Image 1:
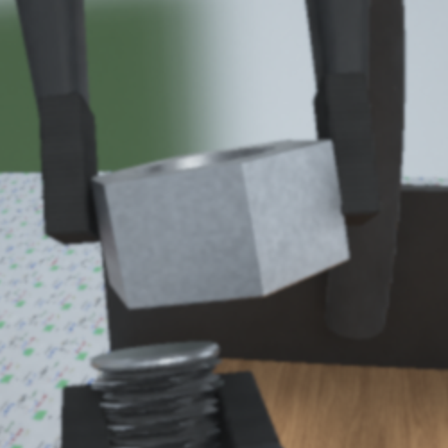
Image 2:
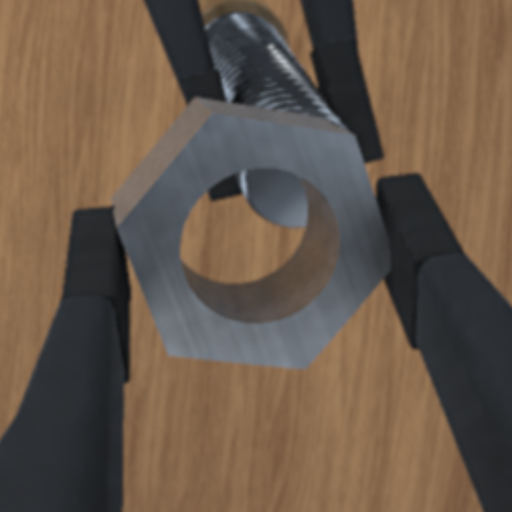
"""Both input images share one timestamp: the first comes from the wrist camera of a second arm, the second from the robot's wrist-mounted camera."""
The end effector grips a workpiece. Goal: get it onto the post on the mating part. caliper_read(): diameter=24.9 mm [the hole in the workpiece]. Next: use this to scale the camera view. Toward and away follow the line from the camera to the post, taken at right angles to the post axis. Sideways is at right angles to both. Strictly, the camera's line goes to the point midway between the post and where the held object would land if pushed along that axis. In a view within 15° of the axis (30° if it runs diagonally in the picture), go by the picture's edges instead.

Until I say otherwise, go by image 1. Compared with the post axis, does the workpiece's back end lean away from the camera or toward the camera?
Toward
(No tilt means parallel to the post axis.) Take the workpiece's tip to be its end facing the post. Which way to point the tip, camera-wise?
Toward the camera.
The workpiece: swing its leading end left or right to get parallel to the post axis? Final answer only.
Left
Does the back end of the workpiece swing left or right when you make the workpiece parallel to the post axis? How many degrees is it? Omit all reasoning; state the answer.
Right, 3°
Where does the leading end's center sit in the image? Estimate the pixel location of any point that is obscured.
[224, 273]
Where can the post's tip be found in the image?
[153, 350]
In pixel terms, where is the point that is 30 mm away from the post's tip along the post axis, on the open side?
[133, 183]
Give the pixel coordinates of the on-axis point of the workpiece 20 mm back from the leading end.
[205, 161]
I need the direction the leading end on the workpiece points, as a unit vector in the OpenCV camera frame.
[0.19, 0.97, 0.17]
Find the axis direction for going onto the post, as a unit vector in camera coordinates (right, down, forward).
[0.12, 0.99, -0.02]
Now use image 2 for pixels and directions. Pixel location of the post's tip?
[302, 175]
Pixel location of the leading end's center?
[237, 215]
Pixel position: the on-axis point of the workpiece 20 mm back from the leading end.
[260, 246]
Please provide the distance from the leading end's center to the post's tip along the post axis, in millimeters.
12.1 mm
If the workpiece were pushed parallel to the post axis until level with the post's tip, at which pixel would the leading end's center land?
[228, 187]
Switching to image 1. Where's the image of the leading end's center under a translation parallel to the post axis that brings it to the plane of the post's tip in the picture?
[232, 341]
